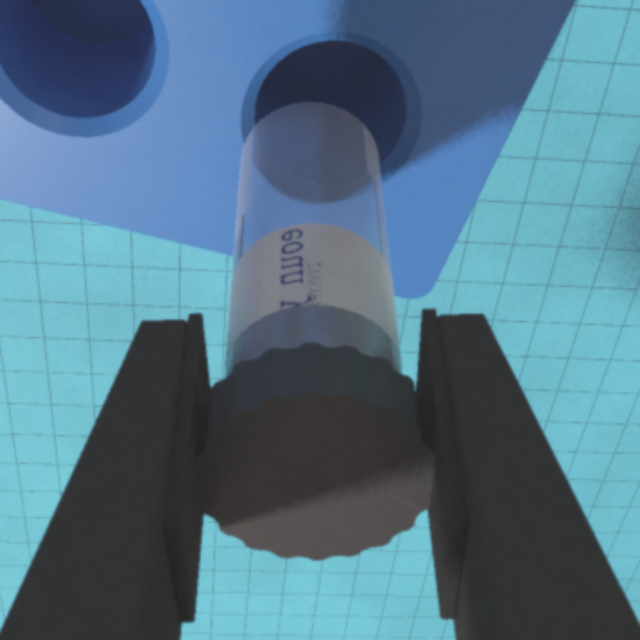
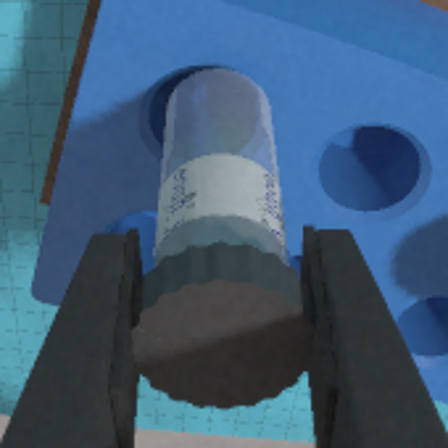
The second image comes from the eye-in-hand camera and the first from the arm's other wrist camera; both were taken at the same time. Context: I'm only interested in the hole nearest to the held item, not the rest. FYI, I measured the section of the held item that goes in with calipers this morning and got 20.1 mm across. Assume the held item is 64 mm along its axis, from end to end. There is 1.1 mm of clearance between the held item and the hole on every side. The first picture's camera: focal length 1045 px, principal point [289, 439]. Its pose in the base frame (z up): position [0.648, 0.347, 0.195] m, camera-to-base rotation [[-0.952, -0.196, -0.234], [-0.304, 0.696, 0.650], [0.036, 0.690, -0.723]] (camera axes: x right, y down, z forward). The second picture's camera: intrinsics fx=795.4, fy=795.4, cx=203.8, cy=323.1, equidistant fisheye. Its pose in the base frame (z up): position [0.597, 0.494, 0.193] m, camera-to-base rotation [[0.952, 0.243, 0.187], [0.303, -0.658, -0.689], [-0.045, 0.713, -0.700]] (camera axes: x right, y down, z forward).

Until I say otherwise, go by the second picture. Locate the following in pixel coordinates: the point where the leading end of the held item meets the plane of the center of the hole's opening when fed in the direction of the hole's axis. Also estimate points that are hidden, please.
[218, 103]
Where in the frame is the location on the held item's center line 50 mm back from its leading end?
[221, 281]
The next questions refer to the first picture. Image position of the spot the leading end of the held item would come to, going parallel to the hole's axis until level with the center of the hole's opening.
[308, 151]
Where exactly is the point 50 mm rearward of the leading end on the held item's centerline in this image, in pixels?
[313, 393]
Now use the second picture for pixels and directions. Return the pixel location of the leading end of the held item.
[218, 112]
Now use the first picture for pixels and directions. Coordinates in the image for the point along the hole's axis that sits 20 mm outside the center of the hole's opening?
[341, 193]
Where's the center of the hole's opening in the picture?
[331, 121]
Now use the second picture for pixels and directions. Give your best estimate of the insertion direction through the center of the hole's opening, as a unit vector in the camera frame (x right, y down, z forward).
[0.04, -0.71, 0.70]
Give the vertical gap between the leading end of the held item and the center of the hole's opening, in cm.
0.34 cm
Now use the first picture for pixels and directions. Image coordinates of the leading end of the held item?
[309, 163]
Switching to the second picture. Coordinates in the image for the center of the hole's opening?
[202, 123]
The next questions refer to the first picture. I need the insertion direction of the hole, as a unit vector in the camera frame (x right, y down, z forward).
[-0.04, -0.69, 0.72]
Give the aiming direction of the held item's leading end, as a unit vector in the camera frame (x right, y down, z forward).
[0.00, -0.70, 0.71]
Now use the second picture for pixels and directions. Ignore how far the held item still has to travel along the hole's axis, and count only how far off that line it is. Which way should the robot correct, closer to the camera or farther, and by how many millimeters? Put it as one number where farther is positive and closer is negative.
+4.9 mm
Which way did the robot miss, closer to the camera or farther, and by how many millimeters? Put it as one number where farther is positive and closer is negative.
-4.9 mm
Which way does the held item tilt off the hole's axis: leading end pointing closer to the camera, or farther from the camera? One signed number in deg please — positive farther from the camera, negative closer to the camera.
+1
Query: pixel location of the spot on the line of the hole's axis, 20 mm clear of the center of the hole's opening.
[197, 179]
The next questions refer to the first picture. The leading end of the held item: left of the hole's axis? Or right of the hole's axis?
left
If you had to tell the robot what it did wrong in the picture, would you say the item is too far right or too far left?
I'd say it's too far left.
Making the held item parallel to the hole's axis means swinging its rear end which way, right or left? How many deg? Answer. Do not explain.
right, 2°
